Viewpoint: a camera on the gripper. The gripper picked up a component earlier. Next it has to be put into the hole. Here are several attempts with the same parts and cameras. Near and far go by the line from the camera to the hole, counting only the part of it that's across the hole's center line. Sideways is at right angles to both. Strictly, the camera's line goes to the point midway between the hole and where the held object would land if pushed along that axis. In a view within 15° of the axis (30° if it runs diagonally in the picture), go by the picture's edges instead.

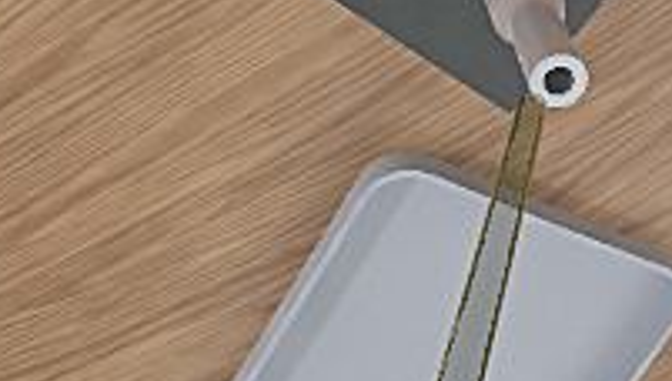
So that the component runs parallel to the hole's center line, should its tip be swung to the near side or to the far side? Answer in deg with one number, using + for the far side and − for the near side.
-10
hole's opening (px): [558, 81]

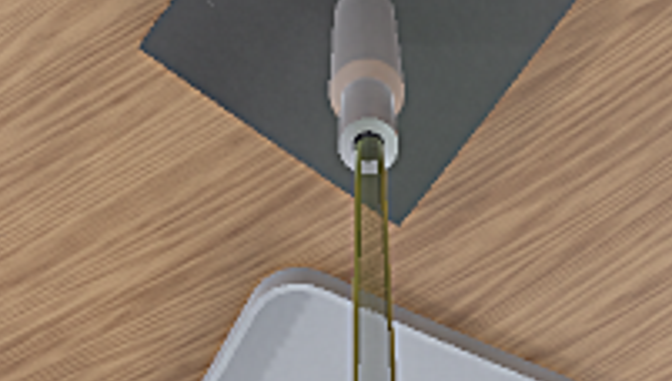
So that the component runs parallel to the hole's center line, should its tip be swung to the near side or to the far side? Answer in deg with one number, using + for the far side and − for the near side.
0
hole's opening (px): [368, 146]

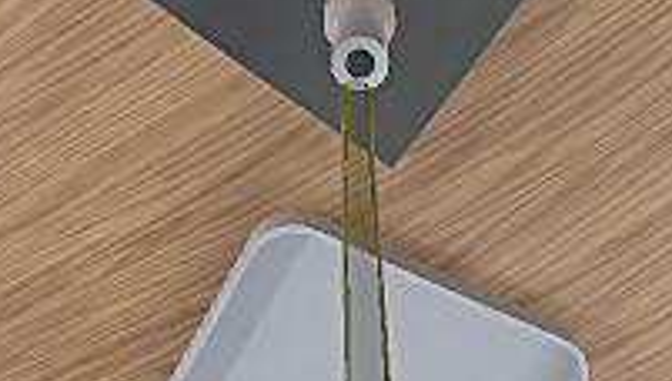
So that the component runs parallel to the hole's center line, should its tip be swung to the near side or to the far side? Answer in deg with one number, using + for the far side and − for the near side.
5
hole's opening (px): [360, 63]

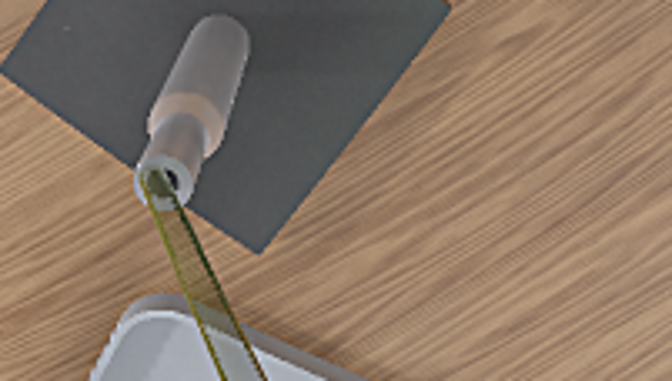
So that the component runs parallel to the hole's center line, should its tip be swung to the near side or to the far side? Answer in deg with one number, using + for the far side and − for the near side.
-8
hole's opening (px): [162, 183]

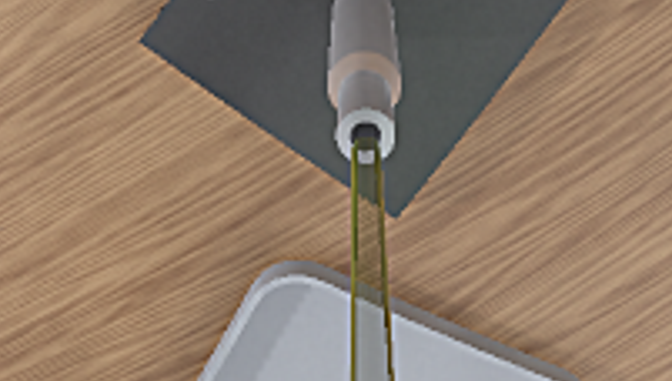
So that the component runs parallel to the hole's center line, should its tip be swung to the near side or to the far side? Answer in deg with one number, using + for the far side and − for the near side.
0
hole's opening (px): [365, 136]

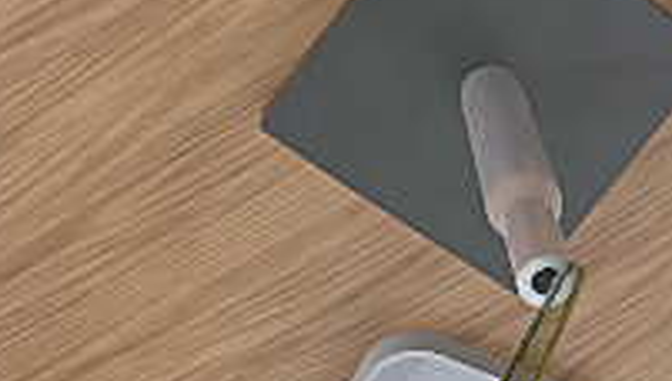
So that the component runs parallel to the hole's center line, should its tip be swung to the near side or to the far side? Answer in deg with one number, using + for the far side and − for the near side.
-17
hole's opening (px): [546, 281]

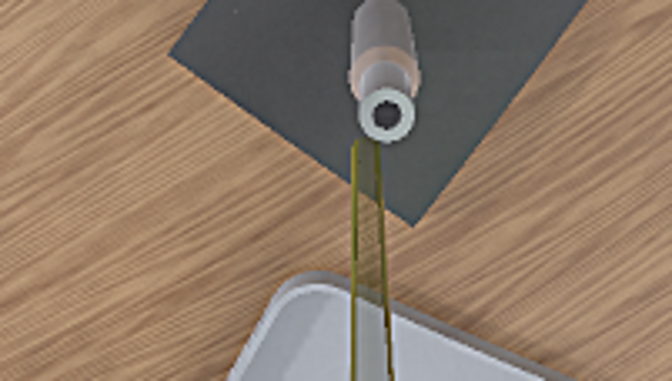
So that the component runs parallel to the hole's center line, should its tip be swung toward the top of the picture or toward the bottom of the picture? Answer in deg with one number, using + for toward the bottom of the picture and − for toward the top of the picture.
4
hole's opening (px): [386, 115]

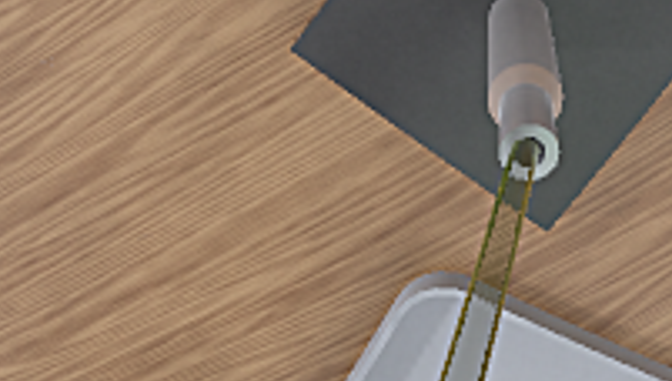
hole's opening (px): [529, 152]
